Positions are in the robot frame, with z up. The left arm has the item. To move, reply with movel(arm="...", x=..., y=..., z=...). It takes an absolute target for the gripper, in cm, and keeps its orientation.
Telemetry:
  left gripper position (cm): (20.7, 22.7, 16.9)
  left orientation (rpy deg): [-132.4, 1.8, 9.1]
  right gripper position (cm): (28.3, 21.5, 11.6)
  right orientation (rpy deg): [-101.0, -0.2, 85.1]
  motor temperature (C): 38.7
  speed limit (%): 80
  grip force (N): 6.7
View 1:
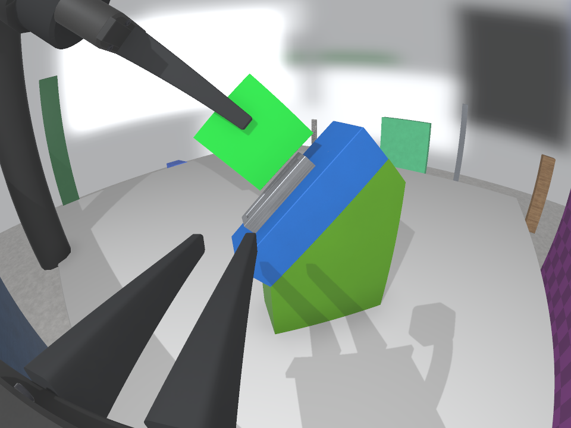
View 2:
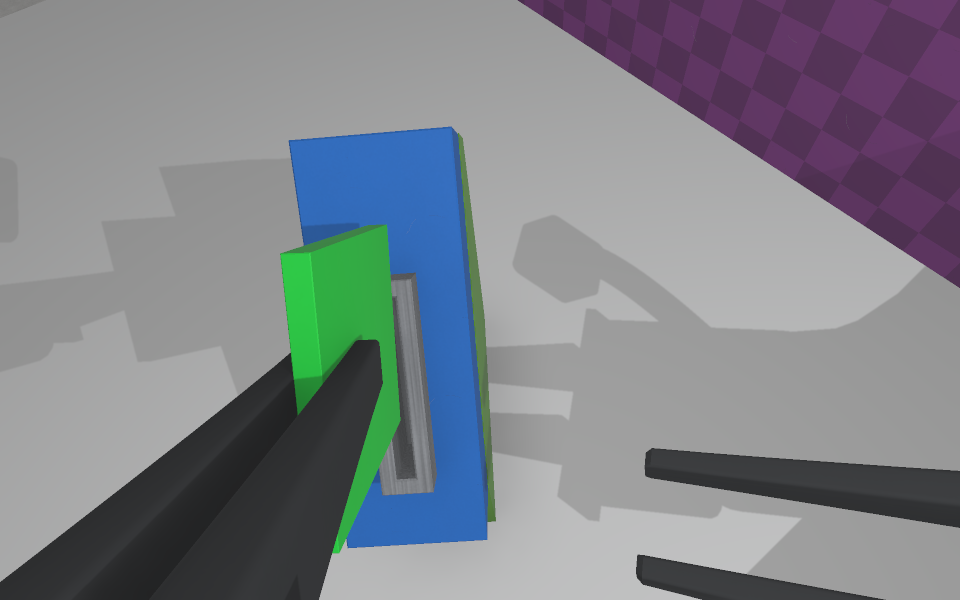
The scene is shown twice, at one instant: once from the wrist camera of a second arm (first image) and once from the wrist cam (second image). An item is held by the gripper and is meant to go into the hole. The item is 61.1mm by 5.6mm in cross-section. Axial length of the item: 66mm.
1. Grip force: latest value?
6.7 N
